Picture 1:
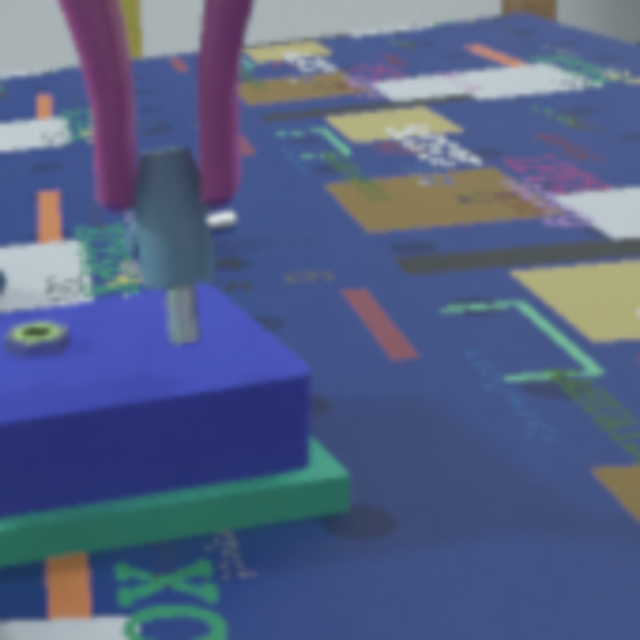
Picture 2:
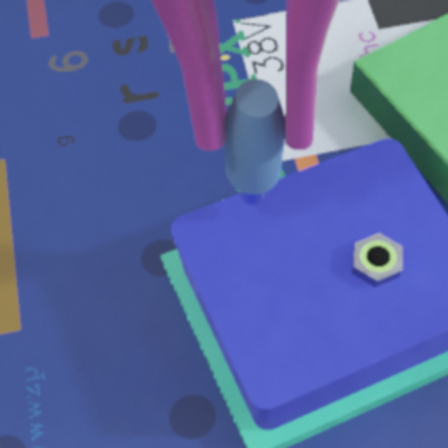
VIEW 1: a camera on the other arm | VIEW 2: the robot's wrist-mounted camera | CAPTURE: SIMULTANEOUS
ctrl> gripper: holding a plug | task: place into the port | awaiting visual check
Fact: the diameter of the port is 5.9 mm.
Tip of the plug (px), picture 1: [185, 344]
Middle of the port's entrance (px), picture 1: [36, 332]
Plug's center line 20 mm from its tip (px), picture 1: [173, 228]
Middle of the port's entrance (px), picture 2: [378, 256]
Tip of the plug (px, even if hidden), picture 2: [251, 196]
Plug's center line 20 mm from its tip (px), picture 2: [254, 143]
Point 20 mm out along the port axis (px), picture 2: [394, 200]
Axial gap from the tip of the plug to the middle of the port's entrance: 3 mm
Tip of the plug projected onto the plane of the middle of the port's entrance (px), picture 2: [252, 204]
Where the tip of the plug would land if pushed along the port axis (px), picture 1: [186, 361]
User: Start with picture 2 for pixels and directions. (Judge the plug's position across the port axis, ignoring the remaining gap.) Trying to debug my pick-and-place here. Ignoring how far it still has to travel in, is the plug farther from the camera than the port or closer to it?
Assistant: Farther
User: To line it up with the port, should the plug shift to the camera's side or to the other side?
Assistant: the camera's side
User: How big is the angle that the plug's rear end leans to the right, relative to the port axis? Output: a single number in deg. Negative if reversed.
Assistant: 5
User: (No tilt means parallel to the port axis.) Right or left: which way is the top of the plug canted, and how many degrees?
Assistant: Right, 5 degrees
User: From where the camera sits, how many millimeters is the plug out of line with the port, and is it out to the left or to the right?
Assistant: 31 mm, to the left
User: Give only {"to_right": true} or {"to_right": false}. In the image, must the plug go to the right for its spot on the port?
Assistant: {"to_right": true}
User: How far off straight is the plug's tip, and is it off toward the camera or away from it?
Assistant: 8°, away from the camera
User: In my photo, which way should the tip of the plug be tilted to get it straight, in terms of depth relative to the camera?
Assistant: Toward the camera
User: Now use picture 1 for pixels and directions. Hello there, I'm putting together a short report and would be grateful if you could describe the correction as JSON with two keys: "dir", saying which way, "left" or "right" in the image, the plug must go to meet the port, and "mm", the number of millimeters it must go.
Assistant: {"dir": "left", "mm": 26}
